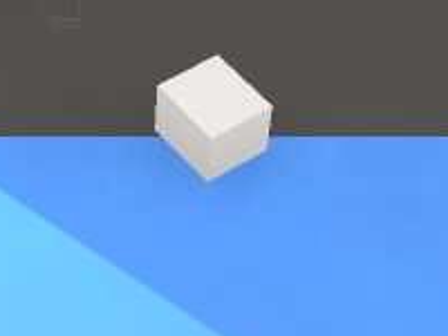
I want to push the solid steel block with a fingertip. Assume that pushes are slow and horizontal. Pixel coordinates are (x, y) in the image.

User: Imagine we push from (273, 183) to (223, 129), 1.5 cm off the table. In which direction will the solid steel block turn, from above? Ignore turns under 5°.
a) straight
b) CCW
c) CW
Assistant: a
